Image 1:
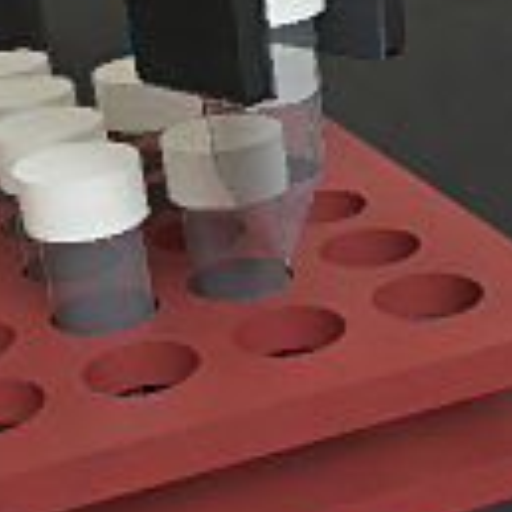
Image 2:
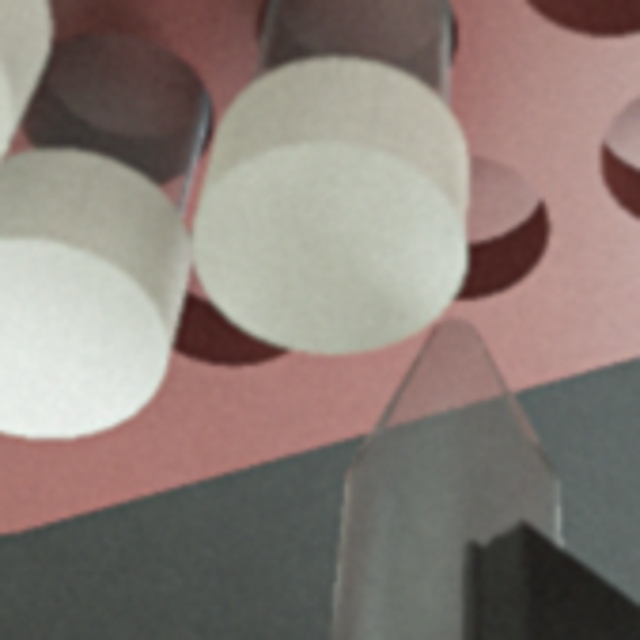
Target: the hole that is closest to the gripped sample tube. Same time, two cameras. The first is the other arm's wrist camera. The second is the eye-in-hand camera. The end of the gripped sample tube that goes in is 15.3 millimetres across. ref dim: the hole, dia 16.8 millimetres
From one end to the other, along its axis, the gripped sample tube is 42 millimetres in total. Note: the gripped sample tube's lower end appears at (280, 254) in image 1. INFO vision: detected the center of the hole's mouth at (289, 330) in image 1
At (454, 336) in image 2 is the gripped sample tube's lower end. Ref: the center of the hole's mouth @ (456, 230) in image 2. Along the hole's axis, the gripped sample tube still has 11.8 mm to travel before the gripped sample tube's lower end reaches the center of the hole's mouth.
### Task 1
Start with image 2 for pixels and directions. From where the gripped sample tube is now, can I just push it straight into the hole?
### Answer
Yes. It's lined up and straight, so slide it straight in.
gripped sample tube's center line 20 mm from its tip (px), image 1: (264, 115)
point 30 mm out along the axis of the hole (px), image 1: (265, 129)
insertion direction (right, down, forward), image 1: [0.09, 0.86, 0.50]
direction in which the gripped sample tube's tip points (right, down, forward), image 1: [0.09, 0.86, 0.50]
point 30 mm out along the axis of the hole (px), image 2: (449, 552)
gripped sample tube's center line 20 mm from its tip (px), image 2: (450, 575)
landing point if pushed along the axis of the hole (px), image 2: (456, 228)
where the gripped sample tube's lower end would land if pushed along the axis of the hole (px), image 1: (289, 329)
